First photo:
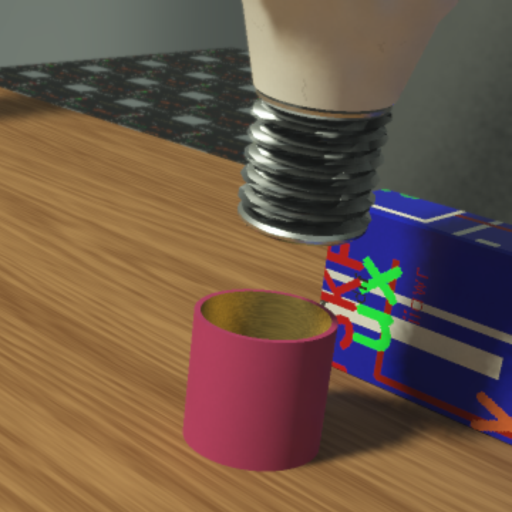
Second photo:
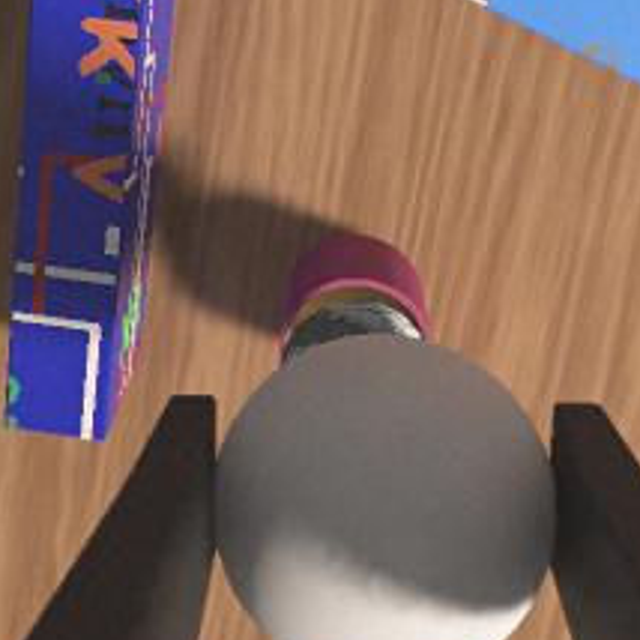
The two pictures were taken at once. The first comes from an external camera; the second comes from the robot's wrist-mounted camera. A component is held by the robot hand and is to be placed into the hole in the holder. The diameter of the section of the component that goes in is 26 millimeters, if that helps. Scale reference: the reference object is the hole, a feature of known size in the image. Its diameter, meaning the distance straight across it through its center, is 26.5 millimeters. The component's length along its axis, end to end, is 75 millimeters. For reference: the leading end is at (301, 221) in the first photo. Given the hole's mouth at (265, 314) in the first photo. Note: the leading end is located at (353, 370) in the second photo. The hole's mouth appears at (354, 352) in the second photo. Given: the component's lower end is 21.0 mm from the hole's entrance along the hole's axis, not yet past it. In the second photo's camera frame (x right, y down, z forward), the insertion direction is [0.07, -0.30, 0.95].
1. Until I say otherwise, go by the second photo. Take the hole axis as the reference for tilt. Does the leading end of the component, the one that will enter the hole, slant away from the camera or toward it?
away
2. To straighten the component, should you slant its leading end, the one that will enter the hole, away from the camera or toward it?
toward
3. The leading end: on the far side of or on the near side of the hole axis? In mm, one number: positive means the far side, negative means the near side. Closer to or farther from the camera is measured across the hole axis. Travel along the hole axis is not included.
-5
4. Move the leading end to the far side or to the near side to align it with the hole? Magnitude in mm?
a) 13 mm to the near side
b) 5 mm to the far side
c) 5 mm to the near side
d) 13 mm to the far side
b
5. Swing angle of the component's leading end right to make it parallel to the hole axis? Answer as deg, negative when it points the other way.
+4
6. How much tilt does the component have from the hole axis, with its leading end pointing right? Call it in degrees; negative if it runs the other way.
-4
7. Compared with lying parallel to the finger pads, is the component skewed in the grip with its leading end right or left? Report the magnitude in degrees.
left, 3 degrees
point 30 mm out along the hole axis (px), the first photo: (283, 170)
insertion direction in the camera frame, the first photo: [-0.04, 0.91, 0.41]
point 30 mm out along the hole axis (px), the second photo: (356, 421)
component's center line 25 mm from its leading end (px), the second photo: (364, 423)
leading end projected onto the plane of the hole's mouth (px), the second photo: (352, 326)
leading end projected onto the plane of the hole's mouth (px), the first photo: (288, 321)
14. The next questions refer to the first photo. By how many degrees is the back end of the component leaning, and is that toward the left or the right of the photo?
2°, toward the right.
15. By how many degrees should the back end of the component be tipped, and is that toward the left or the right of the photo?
2°, toward the left.
